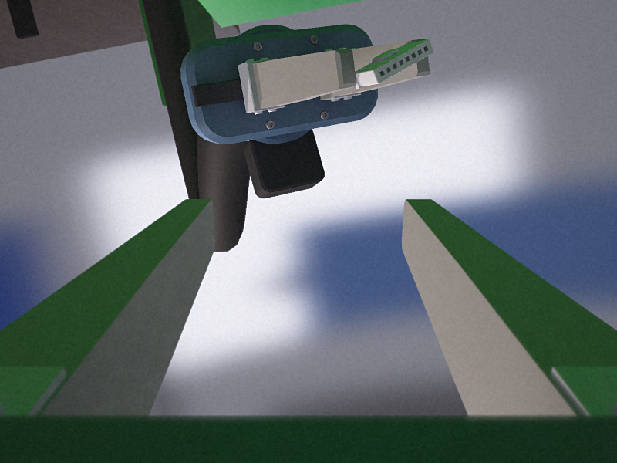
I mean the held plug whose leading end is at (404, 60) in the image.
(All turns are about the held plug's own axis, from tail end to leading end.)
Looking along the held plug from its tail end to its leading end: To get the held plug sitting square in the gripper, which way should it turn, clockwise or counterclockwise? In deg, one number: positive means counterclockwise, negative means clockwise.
18
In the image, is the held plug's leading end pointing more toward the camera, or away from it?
toward
